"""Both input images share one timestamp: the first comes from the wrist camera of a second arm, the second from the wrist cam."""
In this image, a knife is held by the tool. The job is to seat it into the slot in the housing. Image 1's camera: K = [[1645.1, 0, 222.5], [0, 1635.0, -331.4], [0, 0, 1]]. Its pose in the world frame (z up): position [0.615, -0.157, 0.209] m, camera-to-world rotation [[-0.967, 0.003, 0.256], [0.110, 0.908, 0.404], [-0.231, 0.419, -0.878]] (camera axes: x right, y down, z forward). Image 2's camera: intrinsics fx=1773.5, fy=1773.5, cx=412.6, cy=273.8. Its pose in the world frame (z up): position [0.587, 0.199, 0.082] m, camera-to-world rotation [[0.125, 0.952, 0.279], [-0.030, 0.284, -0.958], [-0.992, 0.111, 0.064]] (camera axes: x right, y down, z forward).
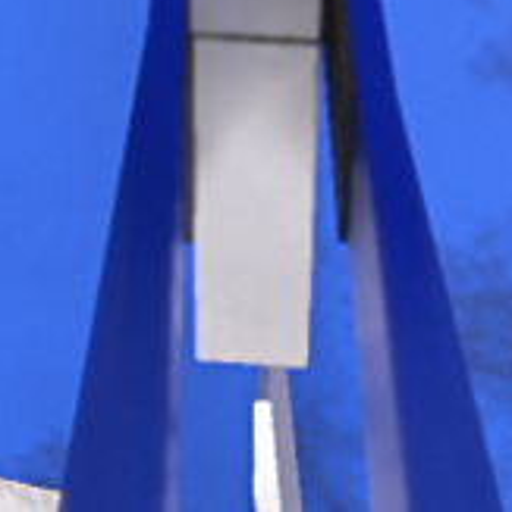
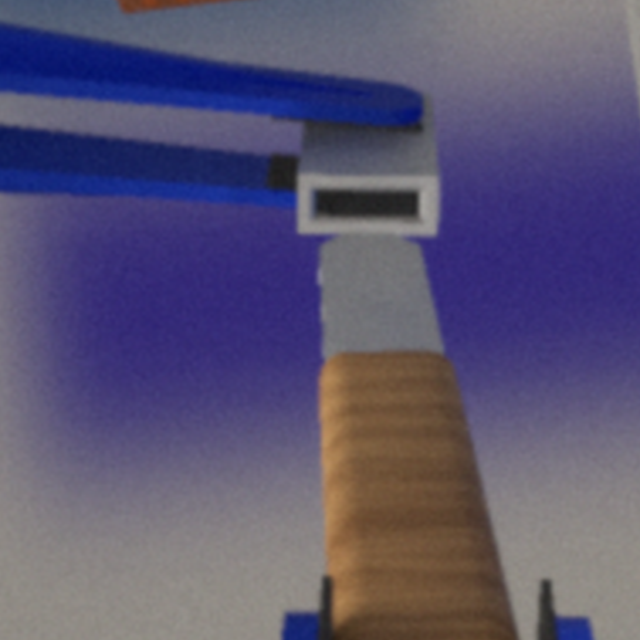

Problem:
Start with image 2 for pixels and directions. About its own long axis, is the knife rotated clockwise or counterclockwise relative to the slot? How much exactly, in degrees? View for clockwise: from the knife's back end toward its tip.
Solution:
0.0°

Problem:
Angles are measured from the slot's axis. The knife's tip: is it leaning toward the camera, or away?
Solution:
away

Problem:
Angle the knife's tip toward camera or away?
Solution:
toward

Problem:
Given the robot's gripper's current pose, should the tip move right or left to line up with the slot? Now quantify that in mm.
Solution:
0.0 mm

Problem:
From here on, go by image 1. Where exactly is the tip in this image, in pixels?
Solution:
(264,371)

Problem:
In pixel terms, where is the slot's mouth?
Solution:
(259,267)

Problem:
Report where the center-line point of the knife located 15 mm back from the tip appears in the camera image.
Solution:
(276,473)

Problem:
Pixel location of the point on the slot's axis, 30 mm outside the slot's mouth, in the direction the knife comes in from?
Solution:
(257,491)

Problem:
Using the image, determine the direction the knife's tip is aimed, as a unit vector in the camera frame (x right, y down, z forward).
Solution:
[-0.09, -0.87, -0.49]

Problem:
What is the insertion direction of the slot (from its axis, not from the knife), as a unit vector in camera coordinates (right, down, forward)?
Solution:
[0.00, -0.89, -0.46]

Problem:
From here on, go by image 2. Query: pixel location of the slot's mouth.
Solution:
(367,205)

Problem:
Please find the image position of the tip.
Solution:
(367,235)

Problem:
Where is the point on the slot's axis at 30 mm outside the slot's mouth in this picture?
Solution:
(366,287)

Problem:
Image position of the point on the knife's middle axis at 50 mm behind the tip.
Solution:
(385,366)

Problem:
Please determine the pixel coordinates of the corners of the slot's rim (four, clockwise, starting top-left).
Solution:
(315,191), (420,192), (420,218), (315,217)

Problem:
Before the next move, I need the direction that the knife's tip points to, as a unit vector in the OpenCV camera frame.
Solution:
[-0.06, -0.31, 0.95]

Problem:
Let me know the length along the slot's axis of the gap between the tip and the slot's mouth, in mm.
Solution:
13.3 mm

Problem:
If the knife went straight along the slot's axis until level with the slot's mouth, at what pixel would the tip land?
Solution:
(368,201)

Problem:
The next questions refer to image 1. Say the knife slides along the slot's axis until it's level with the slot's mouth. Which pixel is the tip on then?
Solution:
(265,267)
